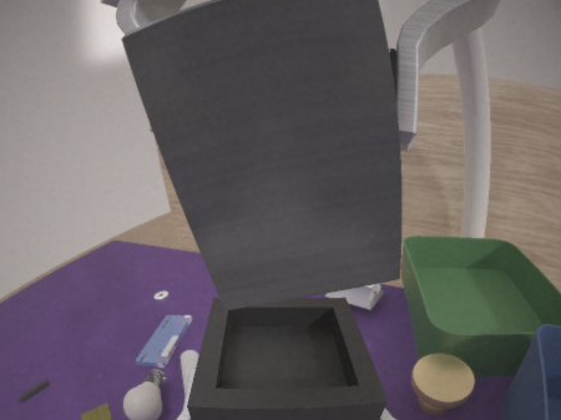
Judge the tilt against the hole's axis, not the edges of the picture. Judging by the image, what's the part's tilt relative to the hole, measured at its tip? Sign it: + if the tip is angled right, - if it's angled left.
12°
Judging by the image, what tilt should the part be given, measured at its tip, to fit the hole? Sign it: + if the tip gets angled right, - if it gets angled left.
-12°
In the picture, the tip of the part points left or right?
right
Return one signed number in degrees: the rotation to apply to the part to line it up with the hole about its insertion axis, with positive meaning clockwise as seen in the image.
-2
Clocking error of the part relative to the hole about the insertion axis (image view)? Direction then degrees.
CW 2 deg
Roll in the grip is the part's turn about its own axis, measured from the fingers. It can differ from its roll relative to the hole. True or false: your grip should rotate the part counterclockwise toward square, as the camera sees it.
False
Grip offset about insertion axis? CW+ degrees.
-26°
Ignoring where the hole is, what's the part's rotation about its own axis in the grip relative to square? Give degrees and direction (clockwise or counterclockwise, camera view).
26° counterclockwise
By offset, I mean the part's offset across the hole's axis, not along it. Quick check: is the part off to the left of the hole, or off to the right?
It's off to the right.
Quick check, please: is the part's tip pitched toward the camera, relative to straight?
No
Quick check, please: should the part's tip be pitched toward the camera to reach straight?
Yes
